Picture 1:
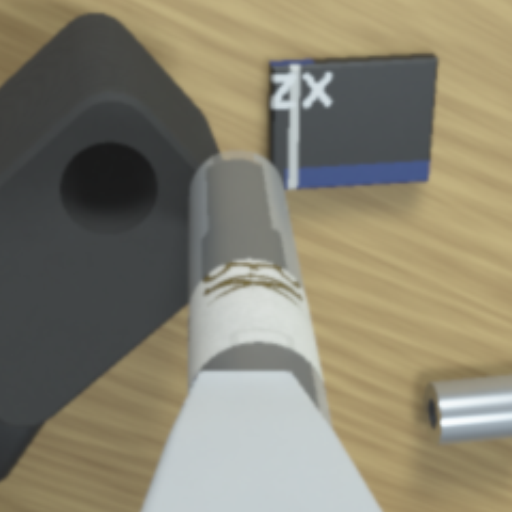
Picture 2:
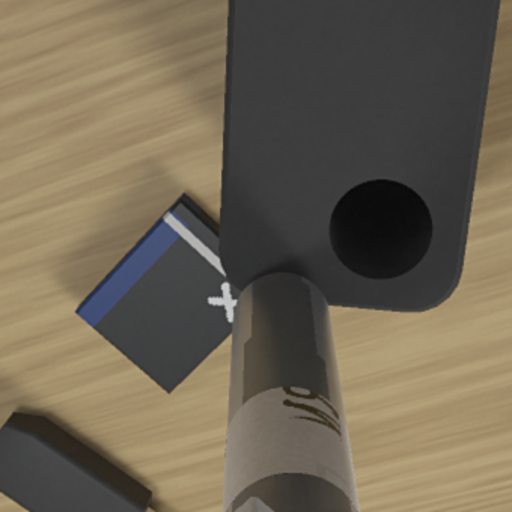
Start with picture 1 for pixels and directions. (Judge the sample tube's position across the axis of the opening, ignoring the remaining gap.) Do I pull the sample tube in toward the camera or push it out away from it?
Pull it in toward the camera, 6 mm.
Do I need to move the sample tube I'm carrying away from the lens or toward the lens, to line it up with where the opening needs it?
I need to move it toward the lens.
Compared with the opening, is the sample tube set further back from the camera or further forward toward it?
Further back
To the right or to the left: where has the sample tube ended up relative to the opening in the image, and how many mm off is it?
To the right, 20 mm
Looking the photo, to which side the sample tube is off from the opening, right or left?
Right
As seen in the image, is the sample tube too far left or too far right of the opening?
Too far right
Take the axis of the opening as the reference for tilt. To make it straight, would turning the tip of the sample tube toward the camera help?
Yes
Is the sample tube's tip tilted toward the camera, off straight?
No.
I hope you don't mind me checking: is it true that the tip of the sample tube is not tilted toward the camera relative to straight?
Yes
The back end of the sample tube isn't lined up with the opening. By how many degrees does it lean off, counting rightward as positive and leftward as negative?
-6°
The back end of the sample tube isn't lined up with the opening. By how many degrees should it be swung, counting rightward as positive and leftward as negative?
+6°
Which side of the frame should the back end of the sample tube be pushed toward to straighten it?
Right
